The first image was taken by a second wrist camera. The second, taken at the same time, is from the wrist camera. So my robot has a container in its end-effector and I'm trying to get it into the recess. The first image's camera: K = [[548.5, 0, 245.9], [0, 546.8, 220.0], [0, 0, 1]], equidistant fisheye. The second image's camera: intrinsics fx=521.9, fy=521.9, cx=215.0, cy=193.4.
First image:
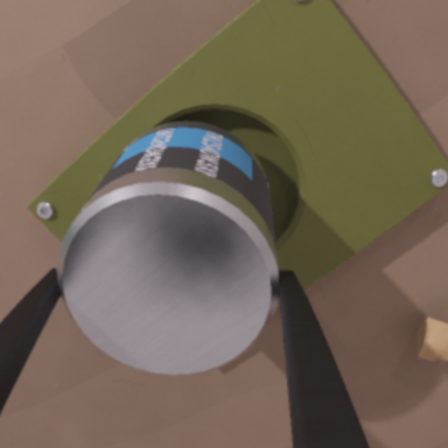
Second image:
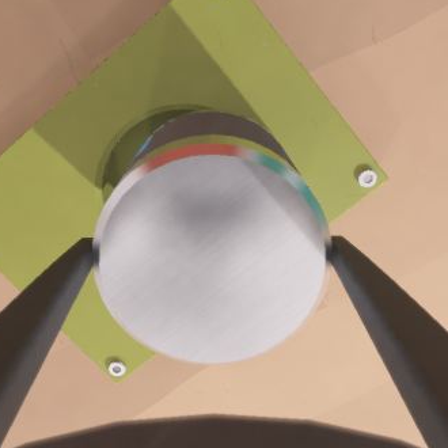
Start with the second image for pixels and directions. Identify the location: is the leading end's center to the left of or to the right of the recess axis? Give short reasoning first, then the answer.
Leading end at [212, 189], recess at [185, 194]
Gap along the axis ≈ 0.2 mm
Pushed straight in, it lands at [212, 189]
Its miss has a component of 26.4 px right
Scale that way ≈ 3.06 px/mm
Offset = 26.4 / 3.06 = 8.6 mm
Answer: Right
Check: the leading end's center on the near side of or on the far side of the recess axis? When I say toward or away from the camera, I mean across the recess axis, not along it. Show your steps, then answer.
The second image: leading end at [212, 189], recess at [185, 194]
The first image: leading end at [188, 198], recess at [215, 192]
Let g be the gap along the axis, d the offset away from the second image's camera, and s the offset to the right in the second image
s ≈ 8.6 mm
In the second image it looks -3.1 mm out along the axis: 0.29 g + 0.95 d - 0.08 s = -3.1
In the first image it looks 2.9 mm out along the axis: 0.36 g - 0.93 d + 0.06 s = 2.9
Solving: g = 0.0 mm, d = -2.5 mm
Answer: Near side
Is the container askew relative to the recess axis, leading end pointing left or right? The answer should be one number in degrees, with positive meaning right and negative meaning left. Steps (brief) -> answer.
Leading end at [212, 189]
50 mm back along its center line: [212, 248]
If it were straight, that would be at [212, 248]
The difference has a component of 0.0 px left
At about 4.26 px/mm, that's 0.0 / 4.26 = 0.0 mm
Its back end leans asin(0.0 / 50) = 0° that way
Answer: 0
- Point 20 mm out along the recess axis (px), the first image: [212, 217]
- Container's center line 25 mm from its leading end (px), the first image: [180, 230]
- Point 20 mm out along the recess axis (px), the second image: [181, 214]
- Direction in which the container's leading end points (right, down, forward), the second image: [-0.01, -0.28, 0.96]
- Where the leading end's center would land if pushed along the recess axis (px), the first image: [188, 197]
